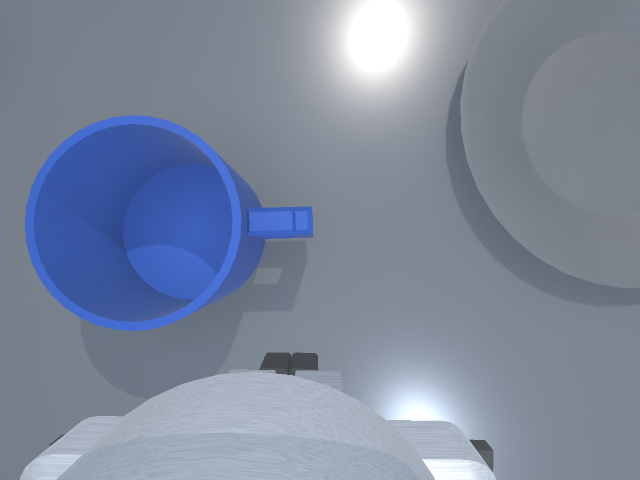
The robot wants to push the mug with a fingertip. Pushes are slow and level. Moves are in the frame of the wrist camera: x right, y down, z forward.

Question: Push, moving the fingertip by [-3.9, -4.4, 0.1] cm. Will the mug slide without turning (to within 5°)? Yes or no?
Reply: Yes

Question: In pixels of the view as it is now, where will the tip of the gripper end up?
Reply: [199, 267]
